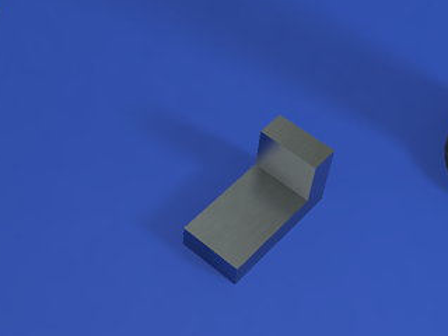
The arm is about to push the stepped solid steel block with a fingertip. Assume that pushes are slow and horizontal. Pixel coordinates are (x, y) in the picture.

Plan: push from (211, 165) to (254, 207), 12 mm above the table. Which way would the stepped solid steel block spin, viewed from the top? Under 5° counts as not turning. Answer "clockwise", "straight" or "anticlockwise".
anticlockwise
